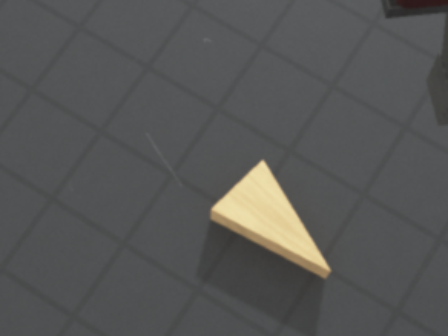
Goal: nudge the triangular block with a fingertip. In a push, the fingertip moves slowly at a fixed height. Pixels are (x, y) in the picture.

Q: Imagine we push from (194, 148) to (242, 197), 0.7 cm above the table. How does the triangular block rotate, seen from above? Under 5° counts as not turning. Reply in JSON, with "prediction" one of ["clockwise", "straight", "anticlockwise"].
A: {"prediction": "straight"}
